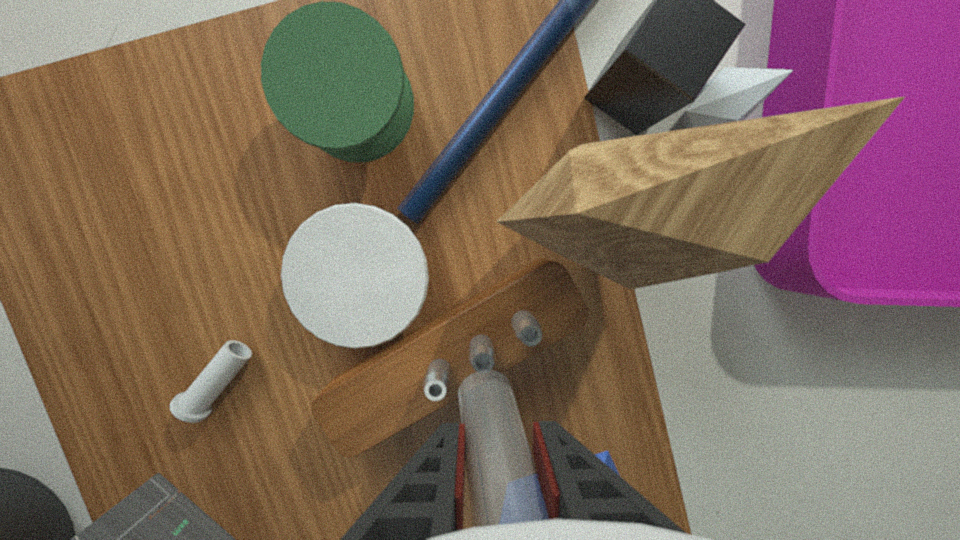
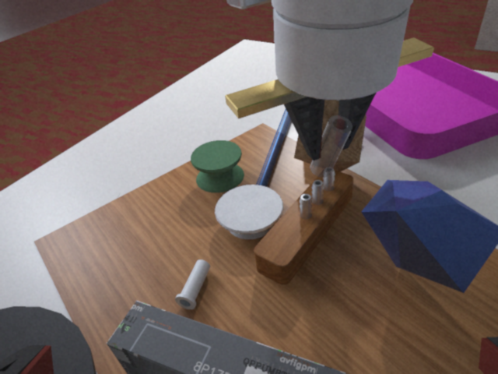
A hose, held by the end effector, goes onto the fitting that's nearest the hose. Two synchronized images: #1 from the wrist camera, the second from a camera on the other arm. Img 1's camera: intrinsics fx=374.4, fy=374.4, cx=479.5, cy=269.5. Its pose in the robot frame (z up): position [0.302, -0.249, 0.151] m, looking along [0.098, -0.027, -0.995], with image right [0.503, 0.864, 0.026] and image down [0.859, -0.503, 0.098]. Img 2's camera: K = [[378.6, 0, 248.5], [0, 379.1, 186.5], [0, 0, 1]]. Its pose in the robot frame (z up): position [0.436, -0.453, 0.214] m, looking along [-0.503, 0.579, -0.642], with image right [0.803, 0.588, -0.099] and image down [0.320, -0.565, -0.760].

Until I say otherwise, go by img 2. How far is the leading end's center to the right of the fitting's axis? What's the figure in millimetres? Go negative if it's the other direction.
1
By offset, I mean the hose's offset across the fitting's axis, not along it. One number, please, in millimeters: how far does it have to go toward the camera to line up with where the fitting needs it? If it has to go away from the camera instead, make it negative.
-2 mm
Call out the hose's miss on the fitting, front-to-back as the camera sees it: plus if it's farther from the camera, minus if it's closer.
-2 mm
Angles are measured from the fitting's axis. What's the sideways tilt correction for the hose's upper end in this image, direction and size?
Left, 15°
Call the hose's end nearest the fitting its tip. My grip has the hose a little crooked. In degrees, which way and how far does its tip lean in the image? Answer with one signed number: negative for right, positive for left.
15°
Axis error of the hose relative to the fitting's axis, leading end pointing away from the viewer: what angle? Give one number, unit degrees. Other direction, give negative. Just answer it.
12
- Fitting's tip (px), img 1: (483, 363)
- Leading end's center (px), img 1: (484, 390)
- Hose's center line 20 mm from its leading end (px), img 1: (497, 451)
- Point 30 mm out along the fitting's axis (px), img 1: (487, 407)
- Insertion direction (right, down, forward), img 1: [-0.03, -0.10, 0.99]
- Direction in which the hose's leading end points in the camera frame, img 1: [-0.13, -0.40, 0.91]
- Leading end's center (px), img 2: (320, 169)
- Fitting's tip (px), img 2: (317, 183)
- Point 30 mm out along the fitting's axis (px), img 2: (318, 148)
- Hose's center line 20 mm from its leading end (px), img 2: (329, 149)
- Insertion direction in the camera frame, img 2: [0.10, 0.76, 0.64]
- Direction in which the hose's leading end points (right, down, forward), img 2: [-0.12, 0.58, 0.80]
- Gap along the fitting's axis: 14 mm
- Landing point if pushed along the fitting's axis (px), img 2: (320, 185)
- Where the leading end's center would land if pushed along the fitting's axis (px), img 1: (482, 371)
